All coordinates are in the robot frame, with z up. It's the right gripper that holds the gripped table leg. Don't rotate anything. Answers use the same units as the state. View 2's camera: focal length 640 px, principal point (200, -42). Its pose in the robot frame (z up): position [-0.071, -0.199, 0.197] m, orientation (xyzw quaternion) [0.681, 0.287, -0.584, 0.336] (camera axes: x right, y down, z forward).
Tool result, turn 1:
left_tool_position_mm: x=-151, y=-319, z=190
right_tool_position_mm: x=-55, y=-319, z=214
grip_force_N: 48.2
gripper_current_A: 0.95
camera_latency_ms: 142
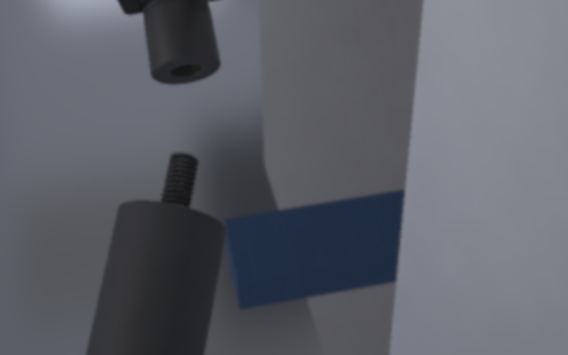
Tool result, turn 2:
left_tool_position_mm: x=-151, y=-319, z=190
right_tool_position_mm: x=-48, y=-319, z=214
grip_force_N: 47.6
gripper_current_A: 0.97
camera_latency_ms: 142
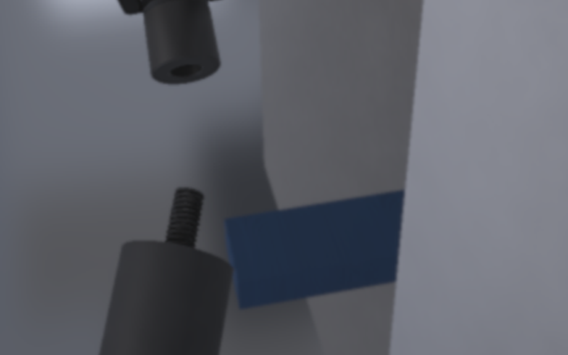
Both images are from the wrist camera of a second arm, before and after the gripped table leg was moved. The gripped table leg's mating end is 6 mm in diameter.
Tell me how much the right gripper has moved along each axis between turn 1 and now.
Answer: x=7, y=0, z=0
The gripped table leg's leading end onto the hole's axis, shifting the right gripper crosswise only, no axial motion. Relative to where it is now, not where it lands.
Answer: x=0, y=1, z=-3
